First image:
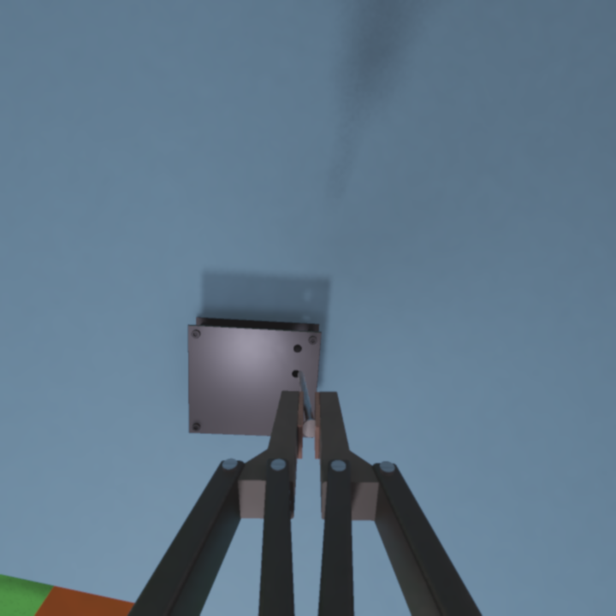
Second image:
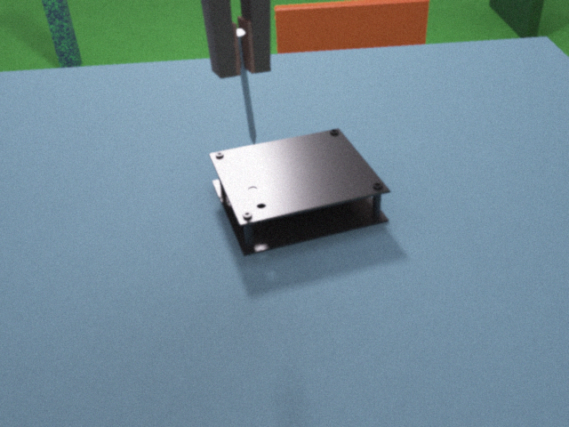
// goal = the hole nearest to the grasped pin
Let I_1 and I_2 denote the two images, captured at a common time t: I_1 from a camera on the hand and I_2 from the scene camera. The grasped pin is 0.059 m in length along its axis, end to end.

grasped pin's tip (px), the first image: (300, 370)
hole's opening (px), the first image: (297, 348)
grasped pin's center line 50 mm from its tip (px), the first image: (309, 416)
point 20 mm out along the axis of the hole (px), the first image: (298, 359)
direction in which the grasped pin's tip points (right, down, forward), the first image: [-0.10, -0.23, 0.97]
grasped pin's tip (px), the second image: (254, 145)
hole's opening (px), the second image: (261, 205)
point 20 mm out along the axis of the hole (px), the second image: (258, 175)
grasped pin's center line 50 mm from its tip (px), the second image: (240, 52)
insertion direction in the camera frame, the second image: [0.05, 0.80, 0.59]
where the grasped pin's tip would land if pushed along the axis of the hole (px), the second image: (259, 206)
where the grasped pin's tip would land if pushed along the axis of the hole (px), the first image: (298, 348)

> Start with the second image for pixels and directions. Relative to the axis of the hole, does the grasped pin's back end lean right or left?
left

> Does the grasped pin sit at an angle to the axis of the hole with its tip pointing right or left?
right

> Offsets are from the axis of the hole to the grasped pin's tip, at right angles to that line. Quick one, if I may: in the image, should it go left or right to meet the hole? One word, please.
right

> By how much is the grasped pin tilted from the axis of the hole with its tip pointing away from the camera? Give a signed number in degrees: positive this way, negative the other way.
1.0

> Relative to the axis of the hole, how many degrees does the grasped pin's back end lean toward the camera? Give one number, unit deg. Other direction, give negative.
1.0
